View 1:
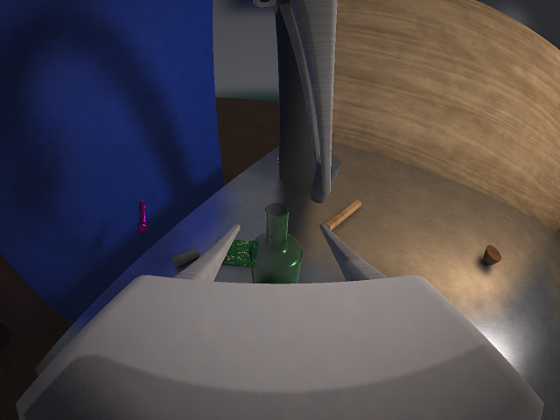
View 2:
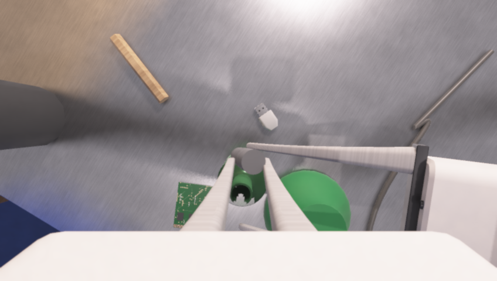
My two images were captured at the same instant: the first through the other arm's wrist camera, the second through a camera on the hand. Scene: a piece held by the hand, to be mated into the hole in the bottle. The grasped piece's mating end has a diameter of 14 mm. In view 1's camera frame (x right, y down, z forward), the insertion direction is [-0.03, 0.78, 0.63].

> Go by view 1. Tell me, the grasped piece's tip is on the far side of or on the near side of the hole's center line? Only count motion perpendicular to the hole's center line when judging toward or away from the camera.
Far side
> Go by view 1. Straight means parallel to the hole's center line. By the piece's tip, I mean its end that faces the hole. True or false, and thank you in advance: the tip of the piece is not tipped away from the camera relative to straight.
False
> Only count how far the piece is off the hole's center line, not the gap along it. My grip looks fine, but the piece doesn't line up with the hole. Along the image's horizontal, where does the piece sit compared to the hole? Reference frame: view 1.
To the right of it.
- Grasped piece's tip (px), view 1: (318, 196)
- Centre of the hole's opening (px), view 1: (277, 209)
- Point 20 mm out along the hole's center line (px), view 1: (277, 186)
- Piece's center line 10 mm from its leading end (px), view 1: (321, 187)
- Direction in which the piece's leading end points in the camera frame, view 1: [-0.06, 0.58, 0.81]
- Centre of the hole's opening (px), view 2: (240, 194)
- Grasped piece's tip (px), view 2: (239, 156)
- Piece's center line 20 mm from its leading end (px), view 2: (246, 159)
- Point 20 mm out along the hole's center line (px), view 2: (240, 201)
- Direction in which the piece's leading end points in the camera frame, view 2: [-0.27, -0.04, 0.96]
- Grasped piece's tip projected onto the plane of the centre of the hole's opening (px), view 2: (239, 154)
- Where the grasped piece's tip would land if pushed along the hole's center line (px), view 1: (316, 207)
